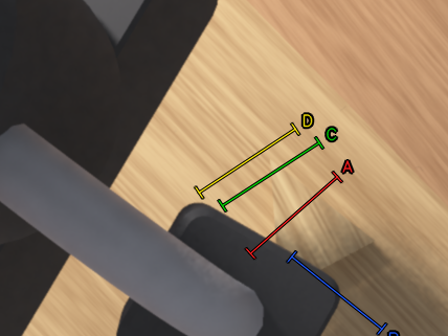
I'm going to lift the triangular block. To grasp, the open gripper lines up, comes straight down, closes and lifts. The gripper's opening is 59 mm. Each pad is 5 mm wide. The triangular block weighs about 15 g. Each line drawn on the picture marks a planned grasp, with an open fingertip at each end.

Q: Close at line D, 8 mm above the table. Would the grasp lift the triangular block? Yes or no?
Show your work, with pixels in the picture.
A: Open fingertips: [199, 192] and [295, 129]
Way in: clear.
Between the pads: nothing. They close 4 mm to the side of it.
Answer: No
